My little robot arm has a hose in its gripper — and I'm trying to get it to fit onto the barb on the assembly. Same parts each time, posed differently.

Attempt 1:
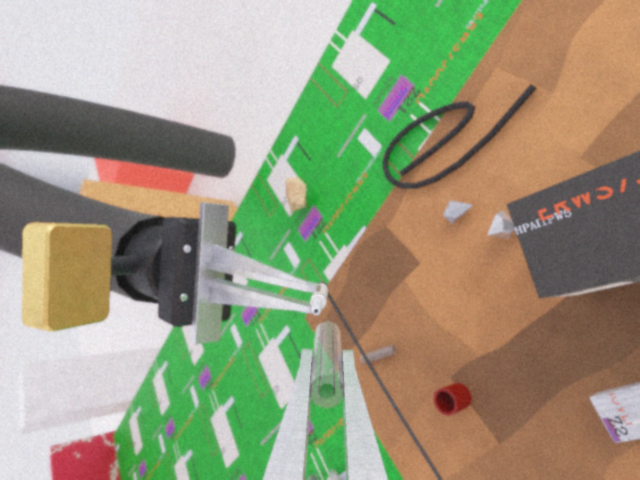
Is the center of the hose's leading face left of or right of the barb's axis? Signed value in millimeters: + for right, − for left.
+5.5

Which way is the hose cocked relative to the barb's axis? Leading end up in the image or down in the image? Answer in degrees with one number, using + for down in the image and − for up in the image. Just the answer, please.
-6

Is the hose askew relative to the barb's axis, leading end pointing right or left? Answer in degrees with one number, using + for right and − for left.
-1

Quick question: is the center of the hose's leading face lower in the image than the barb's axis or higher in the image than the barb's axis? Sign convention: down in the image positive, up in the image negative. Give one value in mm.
+5.0

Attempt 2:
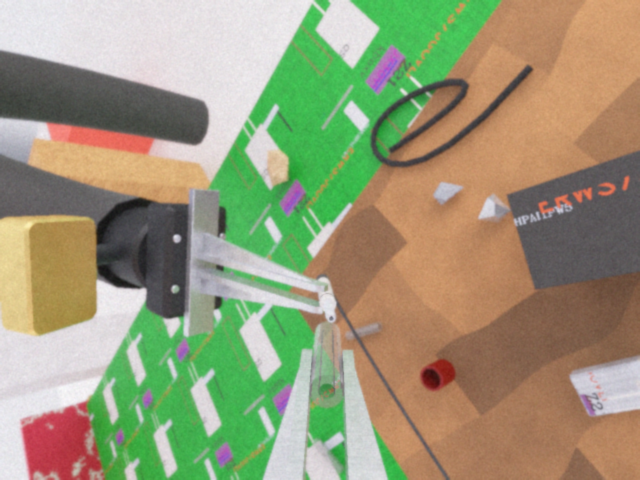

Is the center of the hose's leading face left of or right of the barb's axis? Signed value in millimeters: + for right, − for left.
-2.7

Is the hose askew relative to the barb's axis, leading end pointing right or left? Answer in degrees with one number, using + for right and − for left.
+4

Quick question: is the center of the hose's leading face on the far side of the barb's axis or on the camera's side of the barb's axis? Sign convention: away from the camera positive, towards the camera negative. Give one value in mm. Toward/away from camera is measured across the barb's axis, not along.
+0.9

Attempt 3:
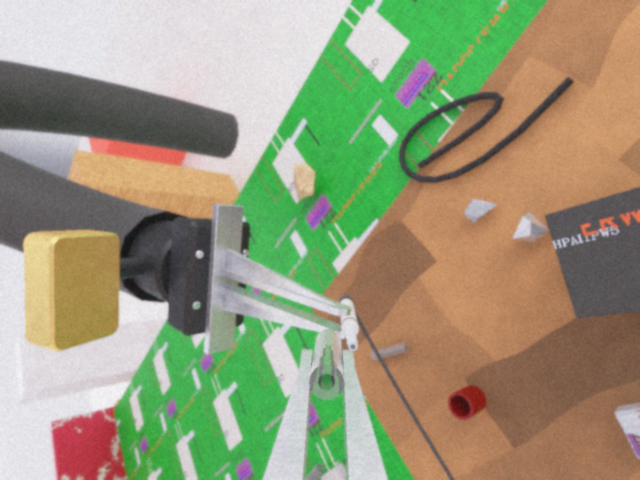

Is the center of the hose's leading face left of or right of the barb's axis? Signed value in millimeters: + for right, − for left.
-9.7

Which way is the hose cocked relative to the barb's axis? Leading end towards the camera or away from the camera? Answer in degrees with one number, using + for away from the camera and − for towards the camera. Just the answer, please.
+5

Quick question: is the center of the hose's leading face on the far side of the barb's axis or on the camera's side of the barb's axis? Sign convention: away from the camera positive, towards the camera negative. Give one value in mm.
-4.4

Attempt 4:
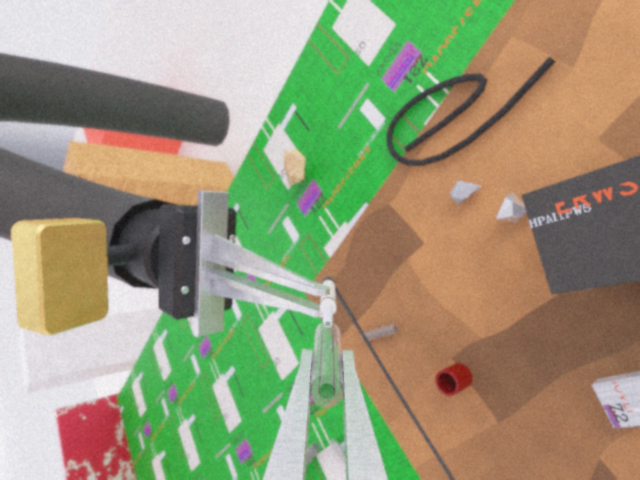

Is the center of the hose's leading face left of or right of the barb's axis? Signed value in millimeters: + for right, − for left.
0.0

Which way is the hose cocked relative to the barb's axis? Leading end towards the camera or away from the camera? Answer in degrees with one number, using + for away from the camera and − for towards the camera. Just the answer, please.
0

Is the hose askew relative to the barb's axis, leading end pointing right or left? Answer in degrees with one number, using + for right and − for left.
0

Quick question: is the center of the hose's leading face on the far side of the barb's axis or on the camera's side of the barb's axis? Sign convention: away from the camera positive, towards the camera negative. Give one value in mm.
0.0

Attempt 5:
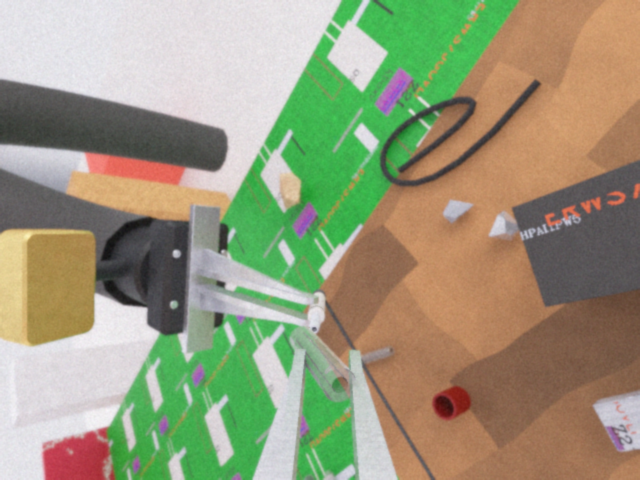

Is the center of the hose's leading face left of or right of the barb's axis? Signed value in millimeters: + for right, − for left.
-4.2

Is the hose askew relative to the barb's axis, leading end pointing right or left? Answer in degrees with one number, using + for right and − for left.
-17

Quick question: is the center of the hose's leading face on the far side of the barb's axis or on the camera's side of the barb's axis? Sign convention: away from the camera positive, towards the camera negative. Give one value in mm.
+2.2

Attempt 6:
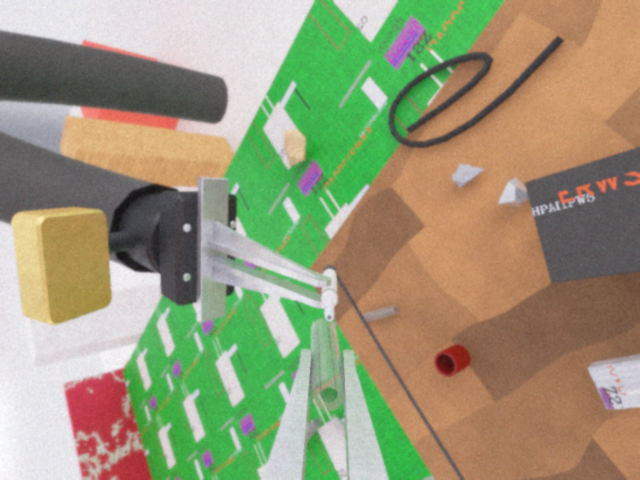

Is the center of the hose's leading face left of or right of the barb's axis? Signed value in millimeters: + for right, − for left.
-2.4

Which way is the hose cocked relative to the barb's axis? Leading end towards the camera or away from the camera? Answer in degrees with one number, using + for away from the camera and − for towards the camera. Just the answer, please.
+1

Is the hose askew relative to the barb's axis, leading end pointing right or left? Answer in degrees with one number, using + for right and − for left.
-3

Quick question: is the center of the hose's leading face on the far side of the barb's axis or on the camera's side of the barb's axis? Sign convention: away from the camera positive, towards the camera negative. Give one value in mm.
-0.1

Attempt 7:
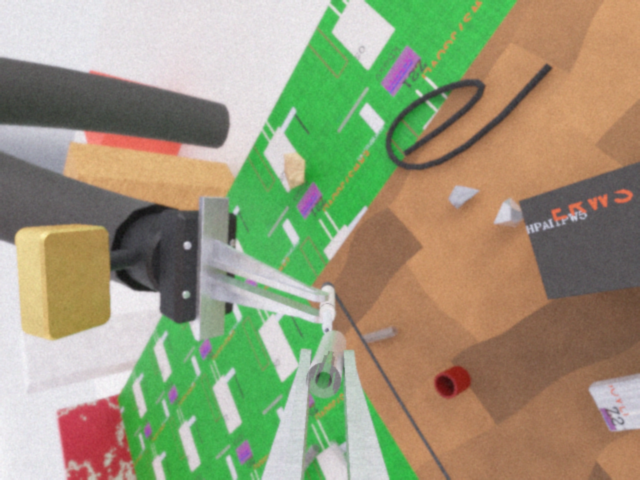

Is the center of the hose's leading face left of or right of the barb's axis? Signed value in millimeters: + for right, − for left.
+2.7

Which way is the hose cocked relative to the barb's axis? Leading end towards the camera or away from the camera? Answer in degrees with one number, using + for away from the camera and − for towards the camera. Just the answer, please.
+9

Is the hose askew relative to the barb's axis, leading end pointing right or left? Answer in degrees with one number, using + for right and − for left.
+4

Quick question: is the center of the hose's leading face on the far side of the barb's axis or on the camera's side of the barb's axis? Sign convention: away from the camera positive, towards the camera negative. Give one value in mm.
-0.2

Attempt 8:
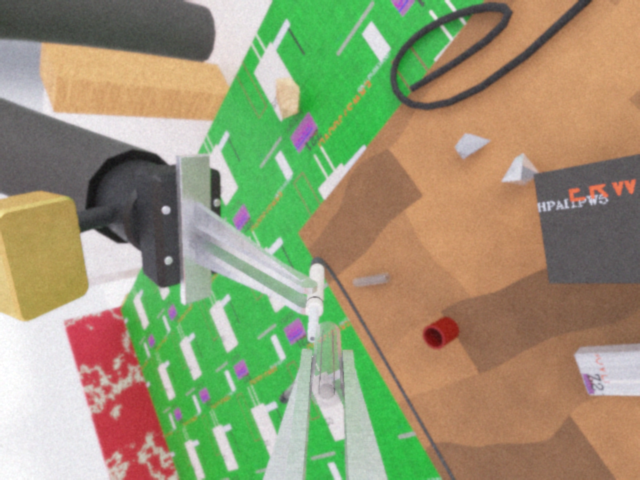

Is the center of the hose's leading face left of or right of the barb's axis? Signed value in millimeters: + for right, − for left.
+6.0

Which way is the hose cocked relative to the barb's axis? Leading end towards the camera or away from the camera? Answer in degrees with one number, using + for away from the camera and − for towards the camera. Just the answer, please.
+13

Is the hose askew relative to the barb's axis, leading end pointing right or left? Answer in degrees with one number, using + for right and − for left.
+1

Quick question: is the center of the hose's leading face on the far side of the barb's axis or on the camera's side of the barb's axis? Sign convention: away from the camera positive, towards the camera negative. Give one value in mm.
-4.3
